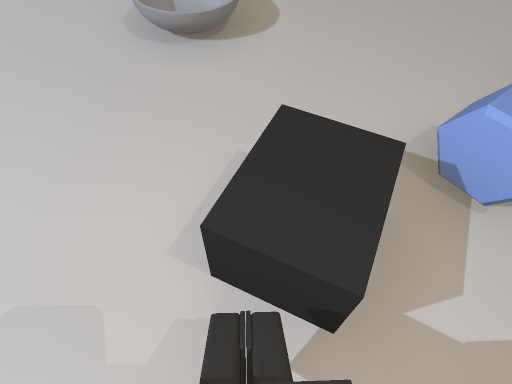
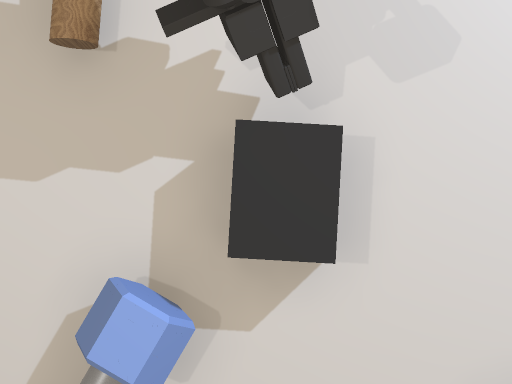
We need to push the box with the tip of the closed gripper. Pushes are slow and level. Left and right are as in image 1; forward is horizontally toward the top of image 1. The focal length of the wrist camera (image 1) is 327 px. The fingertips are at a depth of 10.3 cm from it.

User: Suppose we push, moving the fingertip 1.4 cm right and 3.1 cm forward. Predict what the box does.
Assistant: It slides along with almost no turn.

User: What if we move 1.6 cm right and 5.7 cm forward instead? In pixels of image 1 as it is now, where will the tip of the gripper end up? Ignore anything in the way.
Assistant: [287, 197]
